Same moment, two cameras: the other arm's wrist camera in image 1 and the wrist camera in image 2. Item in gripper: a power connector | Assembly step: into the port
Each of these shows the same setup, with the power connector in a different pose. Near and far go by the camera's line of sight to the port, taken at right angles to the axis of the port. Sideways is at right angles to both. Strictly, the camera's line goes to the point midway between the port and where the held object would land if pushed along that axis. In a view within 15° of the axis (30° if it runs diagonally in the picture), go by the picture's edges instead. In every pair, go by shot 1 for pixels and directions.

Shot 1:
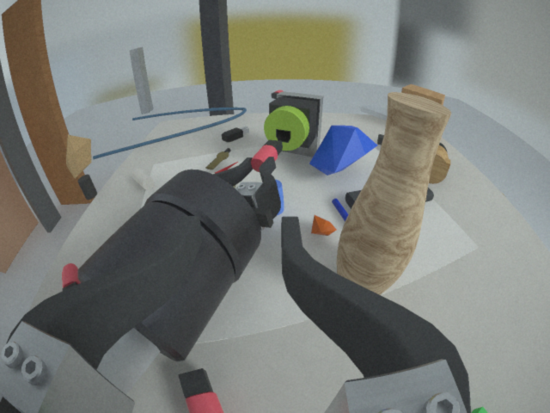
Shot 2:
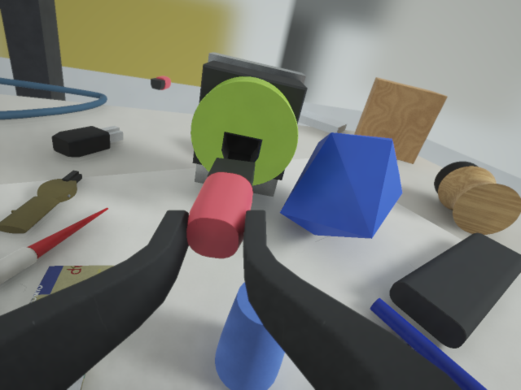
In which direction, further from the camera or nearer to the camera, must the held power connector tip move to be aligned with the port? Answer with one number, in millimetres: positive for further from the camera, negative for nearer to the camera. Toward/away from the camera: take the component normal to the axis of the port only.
-2.4

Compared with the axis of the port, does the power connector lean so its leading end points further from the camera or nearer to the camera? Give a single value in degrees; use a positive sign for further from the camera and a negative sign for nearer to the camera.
-7
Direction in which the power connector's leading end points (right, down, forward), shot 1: [0.43, -0.65, 0.63]

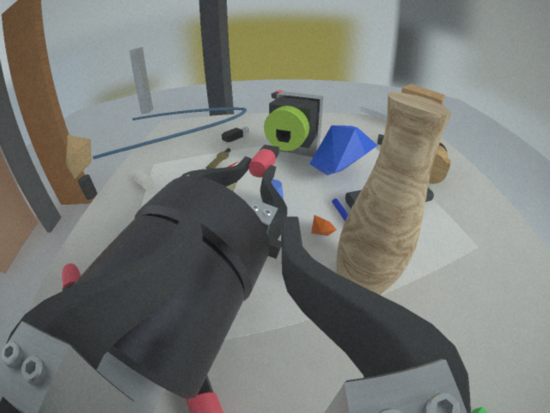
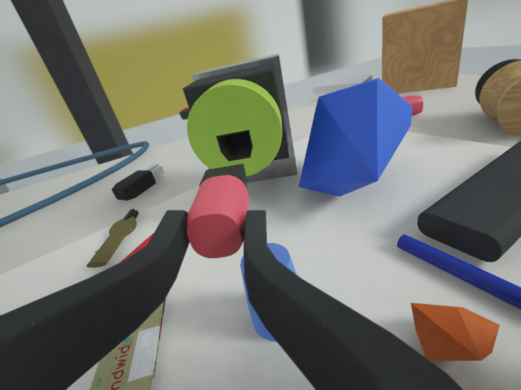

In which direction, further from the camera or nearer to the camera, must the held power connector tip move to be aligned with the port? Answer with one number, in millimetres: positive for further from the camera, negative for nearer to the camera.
-0.1

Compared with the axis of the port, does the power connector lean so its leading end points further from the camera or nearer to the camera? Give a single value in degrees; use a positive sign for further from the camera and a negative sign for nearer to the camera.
+4
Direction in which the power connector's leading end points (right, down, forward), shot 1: [0.31, -0.57, 0.76]

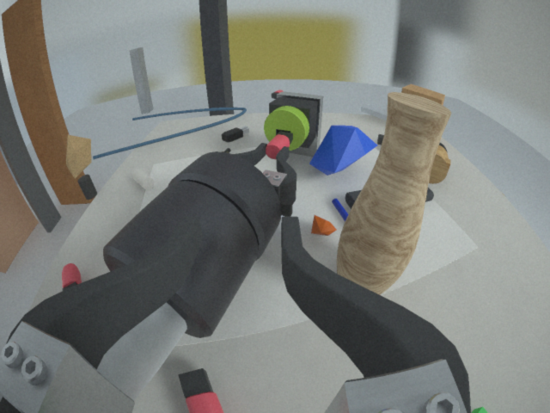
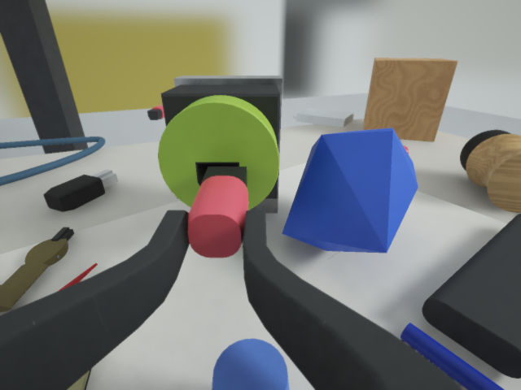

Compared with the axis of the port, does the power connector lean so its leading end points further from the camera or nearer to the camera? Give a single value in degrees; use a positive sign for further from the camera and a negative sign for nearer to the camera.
0
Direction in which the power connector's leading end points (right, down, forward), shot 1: [0.37, -0.59, 0.72]

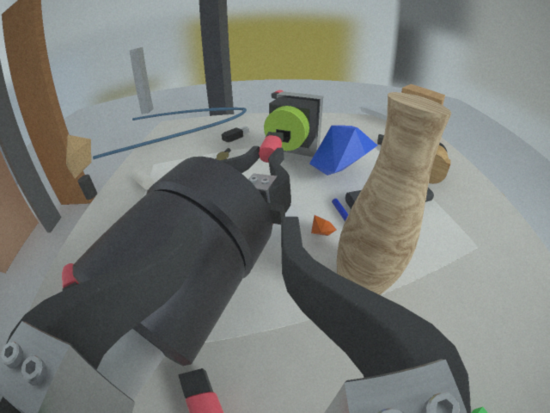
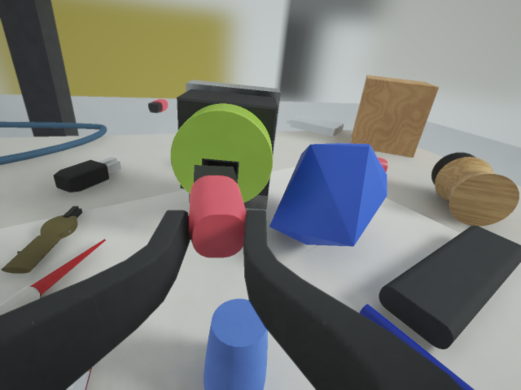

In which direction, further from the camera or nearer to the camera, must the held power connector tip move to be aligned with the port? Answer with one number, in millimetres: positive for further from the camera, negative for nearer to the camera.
+4.9

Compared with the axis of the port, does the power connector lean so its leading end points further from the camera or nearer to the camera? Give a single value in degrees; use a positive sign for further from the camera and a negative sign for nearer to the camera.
+7
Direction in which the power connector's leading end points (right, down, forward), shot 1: [0.19, -0.62, 0.76]
